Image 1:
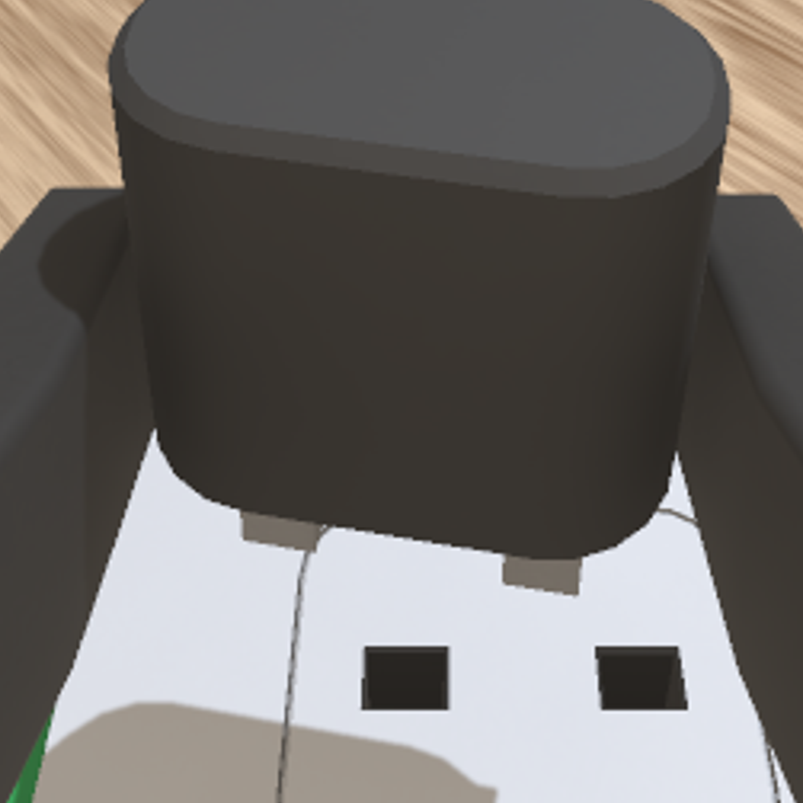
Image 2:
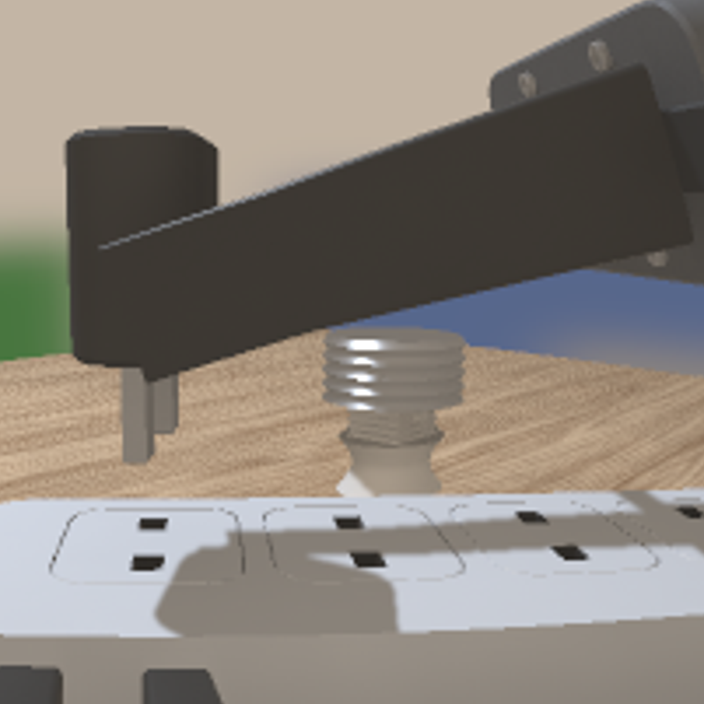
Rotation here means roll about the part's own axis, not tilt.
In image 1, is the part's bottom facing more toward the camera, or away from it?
away
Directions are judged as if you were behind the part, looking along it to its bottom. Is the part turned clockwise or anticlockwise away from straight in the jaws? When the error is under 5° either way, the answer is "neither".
clockwise
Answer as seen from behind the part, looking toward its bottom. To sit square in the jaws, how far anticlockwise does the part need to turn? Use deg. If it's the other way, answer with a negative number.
+9.8
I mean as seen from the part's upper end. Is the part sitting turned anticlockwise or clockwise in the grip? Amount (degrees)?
clockwise, 9.8°
